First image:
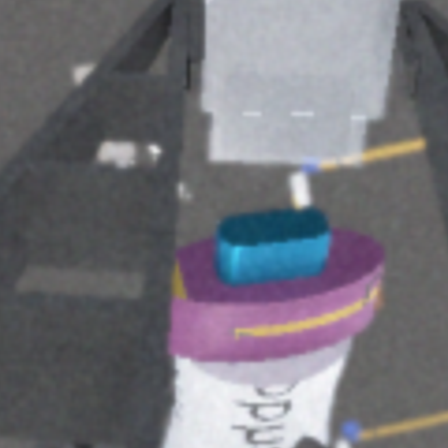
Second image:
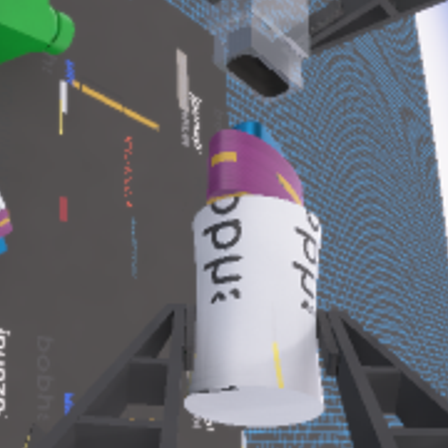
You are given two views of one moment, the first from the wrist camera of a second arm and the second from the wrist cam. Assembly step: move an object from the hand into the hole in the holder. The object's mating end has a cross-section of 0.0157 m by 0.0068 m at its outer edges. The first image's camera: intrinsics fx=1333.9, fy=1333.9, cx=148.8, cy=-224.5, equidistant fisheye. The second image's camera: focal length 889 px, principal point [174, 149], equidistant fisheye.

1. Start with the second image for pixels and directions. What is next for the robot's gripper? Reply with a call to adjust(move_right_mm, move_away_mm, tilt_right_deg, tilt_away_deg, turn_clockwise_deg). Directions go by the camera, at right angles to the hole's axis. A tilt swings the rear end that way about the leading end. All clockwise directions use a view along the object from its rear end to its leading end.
adjust(0.0, 0.0, 0, 0, -13)
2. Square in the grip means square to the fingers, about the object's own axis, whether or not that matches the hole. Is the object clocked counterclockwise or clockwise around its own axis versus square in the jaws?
counterclockwise
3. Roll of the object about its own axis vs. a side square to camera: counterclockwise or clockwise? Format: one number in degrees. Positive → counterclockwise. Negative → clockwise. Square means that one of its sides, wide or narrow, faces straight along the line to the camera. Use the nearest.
23
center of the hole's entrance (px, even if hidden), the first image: [284, 137]
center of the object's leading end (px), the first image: [274, 226]
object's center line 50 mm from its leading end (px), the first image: [247, 439]
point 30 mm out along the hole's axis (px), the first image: [266, 292]
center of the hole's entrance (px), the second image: [258, 76]
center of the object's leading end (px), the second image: [258, 141]
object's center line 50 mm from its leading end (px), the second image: [255, 376]
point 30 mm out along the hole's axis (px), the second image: [257, 199]
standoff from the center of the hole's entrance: 16.4 mm
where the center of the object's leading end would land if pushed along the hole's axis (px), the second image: [258, 76]
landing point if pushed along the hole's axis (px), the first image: [284, 136]
